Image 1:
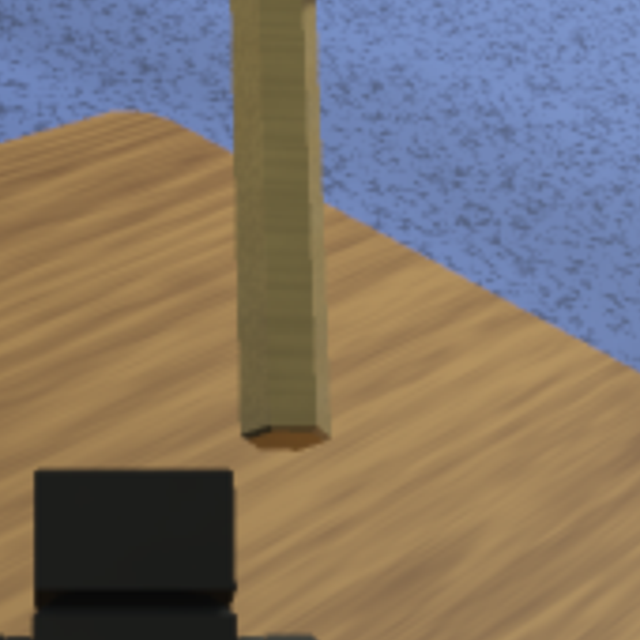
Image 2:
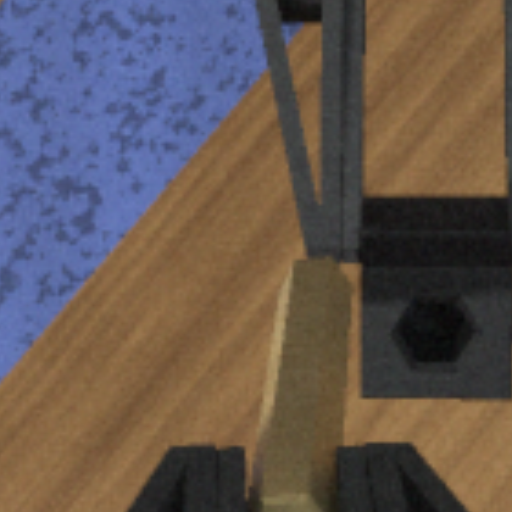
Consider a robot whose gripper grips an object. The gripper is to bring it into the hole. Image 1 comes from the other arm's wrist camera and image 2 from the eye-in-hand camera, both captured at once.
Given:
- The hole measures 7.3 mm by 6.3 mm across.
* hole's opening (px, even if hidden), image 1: (132, 490)
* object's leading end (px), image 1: (286, 441)
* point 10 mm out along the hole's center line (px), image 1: (131, 367)
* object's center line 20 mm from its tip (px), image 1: (278, 192)
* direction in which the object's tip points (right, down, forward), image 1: [0.00, 0.96, -0.28]
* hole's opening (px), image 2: (437, 335)
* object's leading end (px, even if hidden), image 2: (316, 286)
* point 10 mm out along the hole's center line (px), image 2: (438, 375)
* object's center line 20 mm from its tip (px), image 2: (307, 365)
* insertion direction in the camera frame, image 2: [0.09, -0.27, 0.96]
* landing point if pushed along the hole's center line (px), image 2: (317, 278)
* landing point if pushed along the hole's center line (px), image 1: (286, 470)
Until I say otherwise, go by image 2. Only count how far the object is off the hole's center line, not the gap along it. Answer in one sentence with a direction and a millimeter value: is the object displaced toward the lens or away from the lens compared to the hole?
It is displaced 5.3 mm toward the lens.
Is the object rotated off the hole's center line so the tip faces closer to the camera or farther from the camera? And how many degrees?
1 degree farther
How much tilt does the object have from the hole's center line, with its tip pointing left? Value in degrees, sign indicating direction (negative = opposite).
0
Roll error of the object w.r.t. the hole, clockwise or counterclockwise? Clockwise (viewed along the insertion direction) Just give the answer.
counterclockwise
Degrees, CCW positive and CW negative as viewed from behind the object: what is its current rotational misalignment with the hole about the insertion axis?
6°
